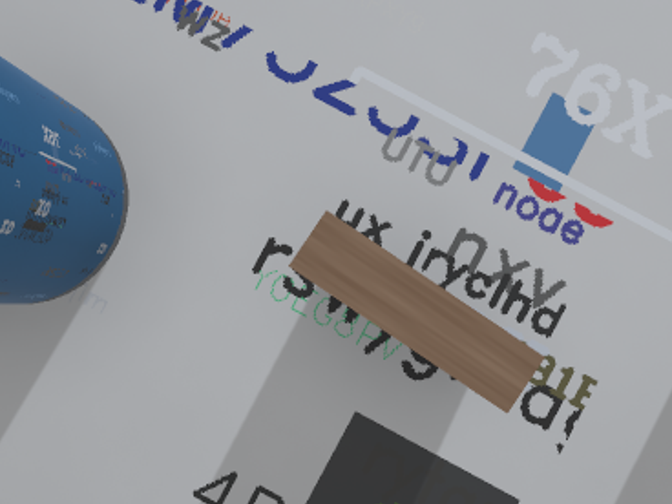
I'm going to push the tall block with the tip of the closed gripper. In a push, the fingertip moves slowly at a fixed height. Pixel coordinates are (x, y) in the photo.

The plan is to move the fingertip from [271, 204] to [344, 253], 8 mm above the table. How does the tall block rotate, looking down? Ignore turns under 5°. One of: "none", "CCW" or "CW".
none
